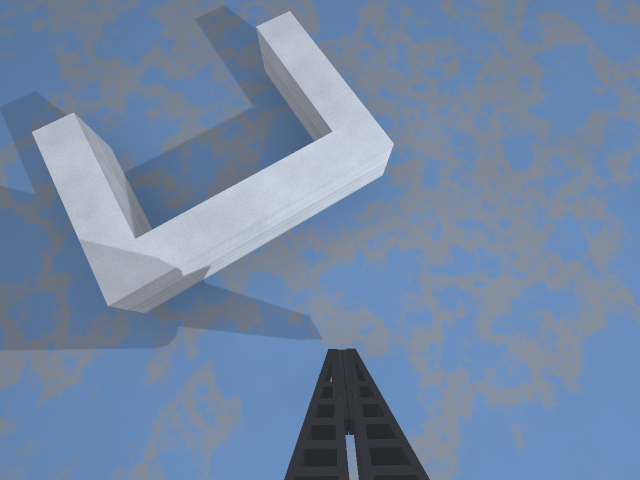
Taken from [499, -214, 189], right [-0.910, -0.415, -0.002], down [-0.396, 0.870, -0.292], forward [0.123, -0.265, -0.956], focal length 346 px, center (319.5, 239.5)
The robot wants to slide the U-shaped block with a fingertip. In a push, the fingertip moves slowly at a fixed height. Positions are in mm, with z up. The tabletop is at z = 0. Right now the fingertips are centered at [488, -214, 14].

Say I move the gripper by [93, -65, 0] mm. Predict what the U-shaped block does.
It slides along with almost no turn.

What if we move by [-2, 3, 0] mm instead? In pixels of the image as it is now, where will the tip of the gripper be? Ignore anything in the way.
[343, 365]
